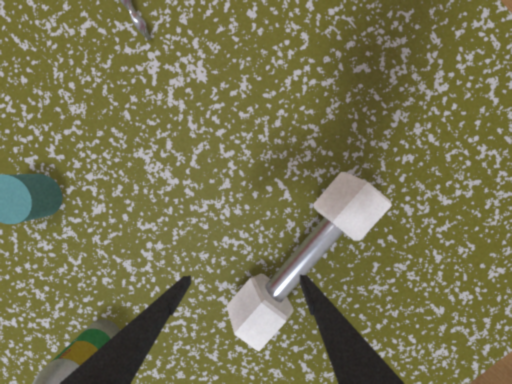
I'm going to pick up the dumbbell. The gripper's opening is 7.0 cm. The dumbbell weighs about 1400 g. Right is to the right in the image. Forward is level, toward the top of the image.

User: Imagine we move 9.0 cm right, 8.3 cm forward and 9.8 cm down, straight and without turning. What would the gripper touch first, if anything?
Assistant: The dumbbell

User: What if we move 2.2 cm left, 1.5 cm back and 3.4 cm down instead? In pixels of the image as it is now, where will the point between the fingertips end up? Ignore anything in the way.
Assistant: (221, 273)

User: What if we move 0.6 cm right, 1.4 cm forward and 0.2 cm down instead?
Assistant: (254, 256)

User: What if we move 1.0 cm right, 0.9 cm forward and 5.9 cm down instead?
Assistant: (260, 234)

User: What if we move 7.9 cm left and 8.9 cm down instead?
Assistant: (179, 233)
